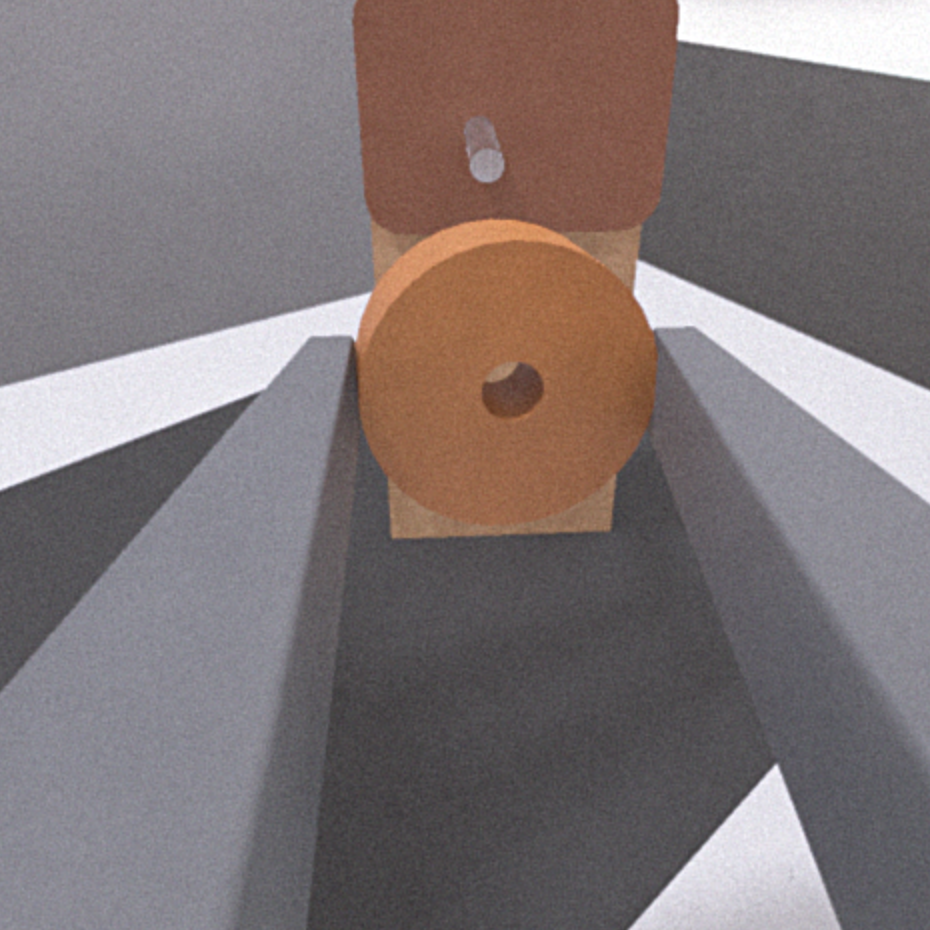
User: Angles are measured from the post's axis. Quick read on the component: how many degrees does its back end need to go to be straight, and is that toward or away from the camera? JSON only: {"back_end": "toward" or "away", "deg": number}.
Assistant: {"back_end": "away", "deg": 7}
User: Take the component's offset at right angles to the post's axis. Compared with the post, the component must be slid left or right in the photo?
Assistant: Right
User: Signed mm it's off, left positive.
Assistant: 5.4 mm
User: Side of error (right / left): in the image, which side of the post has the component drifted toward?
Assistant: Left
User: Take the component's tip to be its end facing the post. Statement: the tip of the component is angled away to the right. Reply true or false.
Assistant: false
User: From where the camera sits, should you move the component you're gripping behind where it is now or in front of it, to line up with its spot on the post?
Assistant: In front
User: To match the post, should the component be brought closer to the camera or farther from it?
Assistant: Closer
